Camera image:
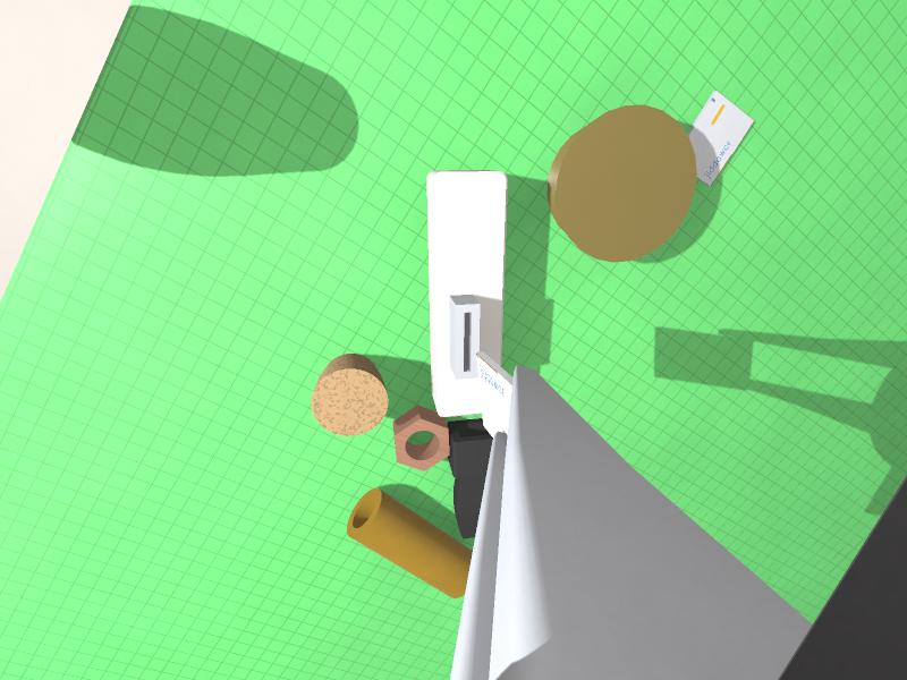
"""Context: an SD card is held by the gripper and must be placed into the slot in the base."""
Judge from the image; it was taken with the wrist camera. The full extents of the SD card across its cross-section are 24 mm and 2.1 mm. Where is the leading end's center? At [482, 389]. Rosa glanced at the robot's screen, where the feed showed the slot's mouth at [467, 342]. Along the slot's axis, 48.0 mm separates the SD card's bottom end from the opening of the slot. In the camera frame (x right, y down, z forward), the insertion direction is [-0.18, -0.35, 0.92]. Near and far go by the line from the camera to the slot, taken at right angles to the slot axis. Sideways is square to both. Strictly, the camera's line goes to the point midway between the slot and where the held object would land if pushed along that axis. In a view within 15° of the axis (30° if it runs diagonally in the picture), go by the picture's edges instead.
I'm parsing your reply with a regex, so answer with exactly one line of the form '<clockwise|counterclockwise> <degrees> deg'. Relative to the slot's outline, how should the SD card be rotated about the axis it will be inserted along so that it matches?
clockwise 6 deg
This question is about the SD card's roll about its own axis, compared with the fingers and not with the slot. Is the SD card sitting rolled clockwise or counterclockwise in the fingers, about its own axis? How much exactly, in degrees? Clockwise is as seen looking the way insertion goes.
20° counterclockwise
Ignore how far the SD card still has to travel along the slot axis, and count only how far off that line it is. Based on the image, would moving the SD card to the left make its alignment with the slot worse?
Yes
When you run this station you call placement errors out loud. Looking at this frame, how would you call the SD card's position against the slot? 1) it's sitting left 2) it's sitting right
1
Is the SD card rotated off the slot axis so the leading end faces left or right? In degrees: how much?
8° left
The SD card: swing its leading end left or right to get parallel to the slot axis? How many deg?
8° right
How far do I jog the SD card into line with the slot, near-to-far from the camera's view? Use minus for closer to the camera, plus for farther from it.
+5.7 mm
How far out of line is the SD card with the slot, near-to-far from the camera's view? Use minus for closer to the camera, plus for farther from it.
-5.7 mm
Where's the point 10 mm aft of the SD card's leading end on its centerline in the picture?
[495, 403]
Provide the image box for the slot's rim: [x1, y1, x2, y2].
[463, 312, 471, 371]
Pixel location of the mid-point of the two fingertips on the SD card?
[512, 404]
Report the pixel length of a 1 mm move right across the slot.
2.5
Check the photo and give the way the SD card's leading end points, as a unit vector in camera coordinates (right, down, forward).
[-0.31, -0.29, 0.91]
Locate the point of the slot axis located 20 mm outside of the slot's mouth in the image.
[479, 362]
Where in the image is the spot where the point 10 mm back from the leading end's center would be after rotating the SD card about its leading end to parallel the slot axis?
[491, 405]
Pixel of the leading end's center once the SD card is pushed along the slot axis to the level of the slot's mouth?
[454, 334]
